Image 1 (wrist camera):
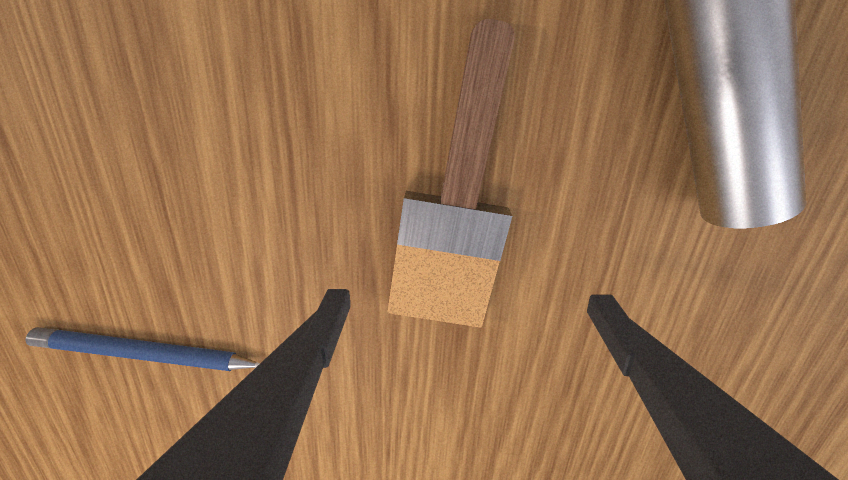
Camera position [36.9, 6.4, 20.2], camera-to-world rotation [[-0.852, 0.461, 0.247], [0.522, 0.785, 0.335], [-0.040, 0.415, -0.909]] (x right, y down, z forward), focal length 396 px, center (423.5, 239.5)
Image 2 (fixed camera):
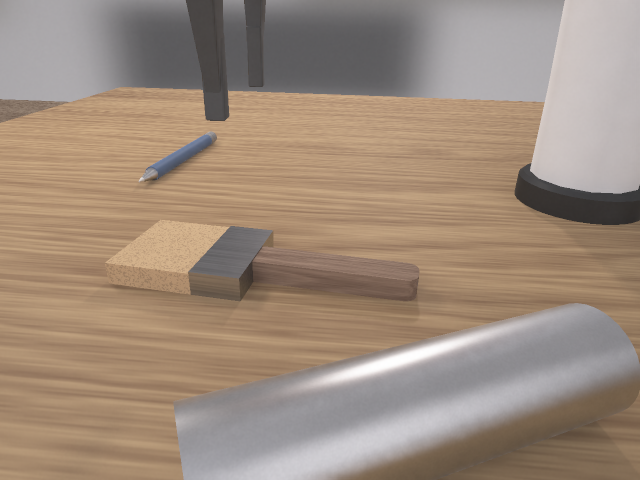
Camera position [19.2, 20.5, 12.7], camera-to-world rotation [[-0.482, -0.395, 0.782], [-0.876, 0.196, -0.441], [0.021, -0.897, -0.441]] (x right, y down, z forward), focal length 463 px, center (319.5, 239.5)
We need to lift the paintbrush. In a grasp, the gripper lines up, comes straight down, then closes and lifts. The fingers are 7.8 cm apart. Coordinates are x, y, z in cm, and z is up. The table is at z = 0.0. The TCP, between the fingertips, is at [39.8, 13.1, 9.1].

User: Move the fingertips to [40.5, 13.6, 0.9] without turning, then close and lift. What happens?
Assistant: It's held firmly, and lifts cleanly.

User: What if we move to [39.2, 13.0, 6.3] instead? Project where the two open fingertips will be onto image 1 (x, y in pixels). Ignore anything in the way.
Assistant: [374, 249] and [575, 252]

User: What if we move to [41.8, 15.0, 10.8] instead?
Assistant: [321, 396] and [566, 404]
